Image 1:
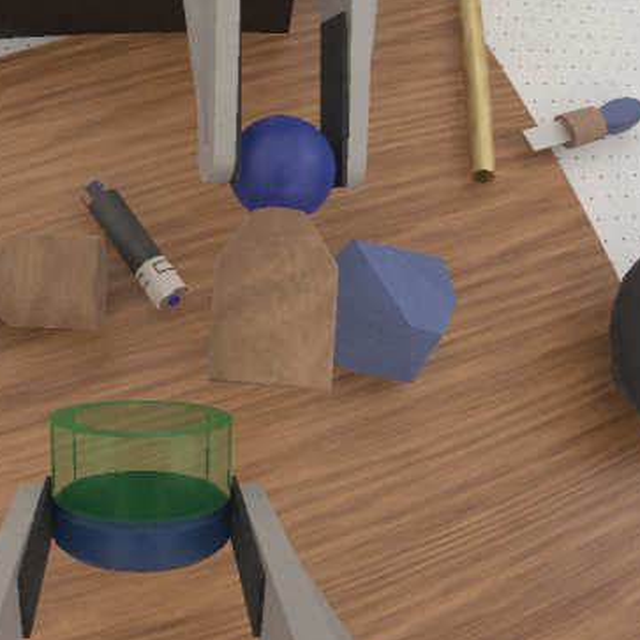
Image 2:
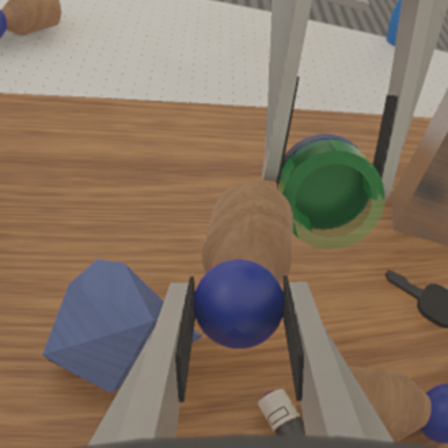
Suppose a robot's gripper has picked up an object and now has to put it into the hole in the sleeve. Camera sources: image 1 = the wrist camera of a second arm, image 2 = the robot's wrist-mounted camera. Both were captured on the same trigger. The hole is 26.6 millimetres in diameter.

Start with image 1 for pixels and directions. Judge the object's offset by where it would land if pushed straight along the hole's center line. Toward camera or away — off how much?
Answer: 10.6 mm away from the camera.
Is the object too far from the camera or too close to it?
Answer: Too far from the camera, by 10.6 mm.
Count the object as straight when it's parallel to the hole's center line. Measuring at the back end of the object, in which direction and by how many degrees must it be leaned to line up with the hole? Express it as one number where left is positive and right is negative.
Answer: +4°
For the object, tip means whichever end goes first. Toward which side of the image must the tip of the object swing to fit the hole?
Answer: Right
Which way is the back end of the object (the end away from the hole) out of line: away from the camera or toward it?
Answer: Away from the camera
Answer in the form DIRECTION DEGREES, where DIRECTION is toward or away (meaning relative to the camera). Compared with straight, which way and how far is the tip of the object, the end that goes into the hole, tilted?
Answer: toward 9
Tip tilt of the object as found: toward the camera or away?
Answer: As found, the tip is tilted 9° toward the camera.
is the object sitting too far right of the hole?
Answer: yes
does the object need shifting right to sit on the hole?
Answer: no
